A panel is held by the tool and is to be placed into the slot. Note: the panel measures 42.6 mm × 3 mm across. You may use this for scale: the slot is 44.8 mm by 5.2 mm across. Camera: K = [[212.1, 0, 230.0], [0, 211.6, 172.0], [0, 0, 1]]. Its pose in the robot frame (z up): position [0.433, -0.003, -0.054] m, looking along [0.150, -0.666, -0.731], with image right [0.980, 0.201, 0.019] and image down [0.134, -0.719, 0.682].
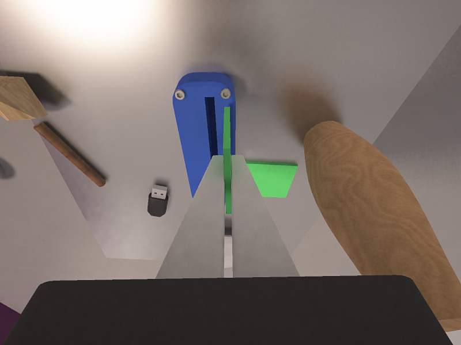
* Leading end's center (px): (227, 140)
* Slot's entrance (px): (212, 132)
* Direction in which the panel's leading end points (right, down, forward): [-0.01, -0.67, 0.74]
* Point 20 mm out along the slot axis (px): (210, 152)
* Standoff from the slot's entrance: 4.9 mm
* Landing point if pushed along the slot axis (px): (227, 135)
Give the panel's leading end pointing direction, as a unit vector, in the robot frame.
[0.01, -0.02, -1.00]
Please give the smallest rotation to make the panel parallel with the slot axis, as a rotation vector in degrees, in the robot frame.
[1, 1, 0]
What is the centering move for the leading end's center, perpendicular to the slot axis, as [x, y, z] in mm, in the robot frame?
[-9.7, 0.4, 0.0]
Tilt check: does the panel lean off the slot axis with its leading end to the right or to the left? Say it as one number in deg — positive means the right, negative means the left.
1
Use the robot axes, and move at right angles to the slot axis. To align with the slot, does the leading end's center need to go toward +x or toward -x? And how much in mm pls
9.7 mm -x
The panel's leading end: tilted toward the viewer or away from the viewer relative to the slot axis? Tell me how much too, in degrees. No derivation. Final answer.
1 degree away
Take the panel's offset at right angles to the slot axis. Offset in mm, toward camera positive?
-1.7 mm
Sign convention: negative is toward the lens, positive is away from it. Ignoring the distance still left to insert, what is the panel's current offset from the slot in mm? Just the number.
1.7
